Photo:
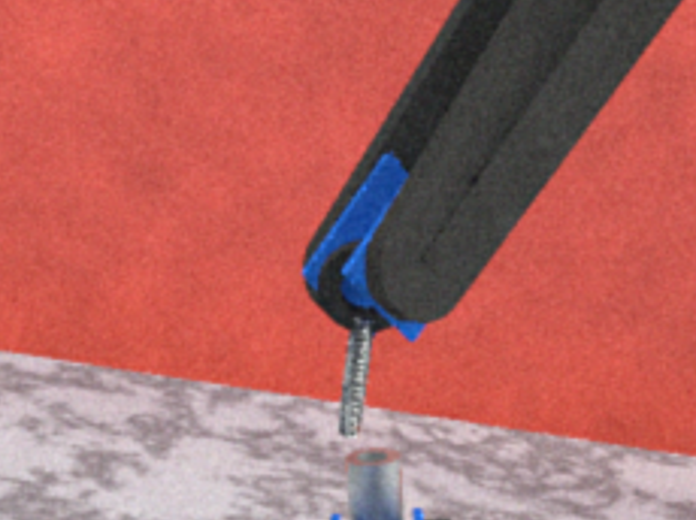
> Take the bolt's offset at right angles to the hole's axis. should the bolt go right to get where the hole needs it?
yes
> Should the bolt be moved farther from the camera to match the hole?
No
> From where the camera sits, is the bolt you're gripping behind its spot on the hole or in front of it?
Behind
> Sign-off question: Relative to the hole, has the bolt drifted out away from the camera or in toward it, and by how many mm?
Out away from the camera, 6 mm
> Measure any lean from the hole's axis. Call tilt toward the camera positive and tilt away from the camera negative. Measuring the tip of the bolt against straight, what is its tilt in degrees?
-20°
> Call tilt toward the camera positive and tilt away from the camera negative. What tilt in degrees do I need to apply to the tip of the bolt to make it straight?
+20°
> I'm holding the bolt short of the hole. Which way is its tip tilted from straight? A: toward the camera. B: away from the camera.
B
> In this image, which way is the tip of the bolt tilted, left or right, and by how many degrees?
Left, 9 degrees
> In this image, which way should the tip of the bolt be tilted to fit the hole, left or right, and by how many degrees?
Right, 9 degrees
